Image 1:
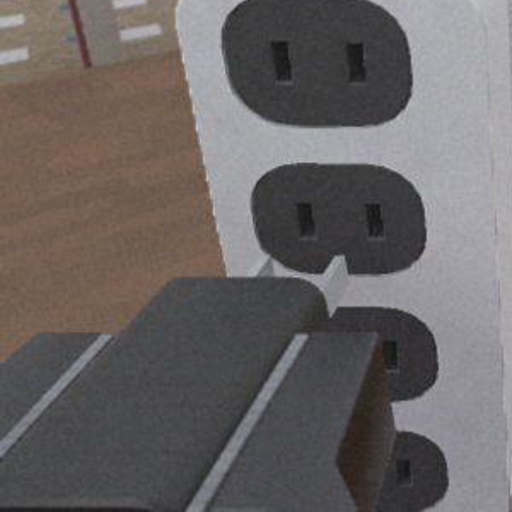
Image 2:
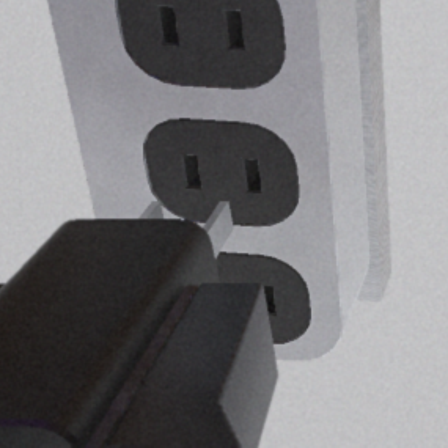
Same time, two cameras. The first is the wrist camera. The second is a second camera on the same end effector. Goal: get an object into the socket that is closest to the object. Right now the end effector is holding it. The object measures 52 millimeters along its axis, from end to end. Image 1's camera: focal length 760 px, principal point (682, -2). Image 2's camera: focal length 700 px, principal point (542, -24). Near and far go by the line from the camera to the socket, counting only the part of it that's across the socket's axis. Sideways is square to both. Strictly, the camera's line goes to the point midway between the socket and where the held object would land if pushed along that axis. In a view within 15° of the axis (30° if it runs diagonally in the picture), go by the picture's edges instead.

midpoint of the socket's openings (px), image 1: (339, 222)
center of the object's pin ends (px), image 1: (307, 269)
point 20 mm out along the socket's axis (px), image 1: (294, 297)
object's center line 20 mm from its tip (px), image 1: (245, 360)
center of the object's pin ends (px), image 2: (194, 213)
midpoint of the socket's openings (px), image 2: (221, 174)
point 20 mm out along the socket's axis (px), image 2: (167, 242)
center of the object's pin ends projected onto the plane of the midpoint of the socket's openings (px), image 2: (225, 172)
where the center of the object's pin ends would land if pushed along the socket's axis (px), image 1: (334, 223)
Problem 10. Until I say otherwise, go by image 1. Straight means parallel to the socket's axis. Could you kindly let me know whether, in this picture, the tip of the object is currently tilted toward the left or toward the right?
The tip is tilted toward the right.
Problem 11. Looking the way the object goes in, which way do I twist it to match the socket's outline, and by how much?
Clockwise, 2.4°
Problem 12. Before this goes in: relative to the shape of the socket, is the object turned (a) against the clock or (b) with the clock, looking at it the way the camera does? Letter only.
a
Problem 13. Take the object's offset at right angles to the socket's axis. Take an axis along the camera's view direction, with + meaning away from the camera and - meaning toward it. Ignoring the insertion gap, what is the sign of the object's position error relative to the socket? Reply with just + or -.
+
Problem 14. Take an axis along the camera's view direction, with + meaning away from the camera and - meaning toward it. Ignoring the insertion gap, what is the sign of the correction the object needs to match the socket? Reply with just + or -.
-
